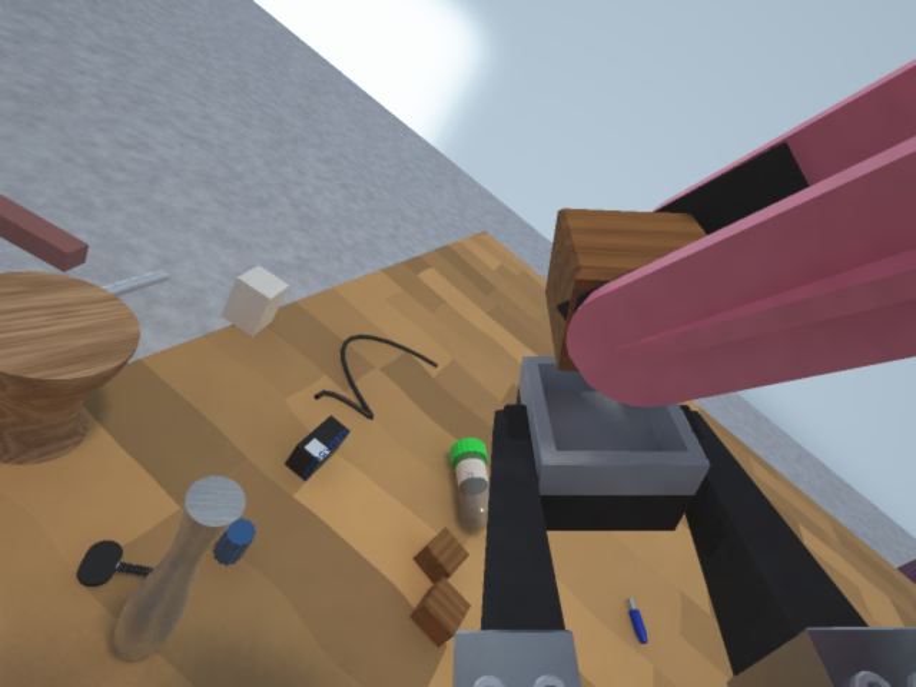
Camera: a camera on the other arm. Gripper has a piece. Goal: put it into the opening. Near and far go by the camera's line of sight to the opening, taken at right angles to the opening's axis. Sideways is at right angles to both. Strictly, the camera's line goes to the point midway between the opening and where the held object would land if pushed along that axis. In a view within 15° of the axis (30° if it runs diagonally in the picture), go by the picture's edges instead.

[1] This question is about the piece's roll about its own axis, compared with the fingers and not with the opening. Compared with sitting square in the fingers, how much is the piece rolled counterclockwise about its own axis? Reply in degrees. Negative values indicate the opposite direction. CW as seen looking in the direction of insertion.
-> 28
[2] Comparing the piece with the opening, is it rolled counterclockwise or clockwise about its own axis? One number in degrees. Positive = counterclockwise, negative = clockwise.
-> -4
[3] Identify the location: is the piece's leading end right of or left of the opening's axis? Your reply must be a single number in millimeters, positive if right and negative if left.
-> -2
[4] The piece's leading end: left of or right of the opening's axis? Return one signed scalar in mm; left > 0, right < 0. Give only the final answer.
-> 2
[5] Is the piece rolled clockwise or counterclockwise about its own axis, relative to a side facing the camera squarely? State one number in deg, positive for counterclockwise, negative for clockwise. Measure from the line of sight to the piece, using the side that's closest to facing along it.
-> 20
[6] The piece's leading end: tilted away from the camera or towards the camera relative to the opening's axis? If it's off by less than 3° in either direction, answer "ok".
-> ok
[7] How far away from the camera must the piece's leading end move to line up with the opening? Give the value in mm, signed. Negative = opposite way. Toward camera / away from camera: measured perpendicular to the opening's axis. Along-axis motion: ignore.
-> 0
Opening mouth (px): x=605, y=403
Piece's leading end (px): x=615, y=334
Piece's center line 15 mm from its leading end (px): x=633, y=268
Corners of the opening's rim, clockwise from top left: x=537, y=363, x=646, y=364, x=688, y=451, x=556, y=450
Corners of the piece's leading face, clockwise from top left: x=549, y=298, x=660, y=303, x=696, y=378, x=561, y=370
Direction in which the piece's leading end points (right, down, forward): [-0.02, 0.78, 0.62]
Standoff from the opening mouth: 19 mm
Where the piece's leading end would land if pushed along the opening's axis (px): x=596, y=400
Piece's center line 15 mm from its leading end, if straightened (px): x=633, y=268
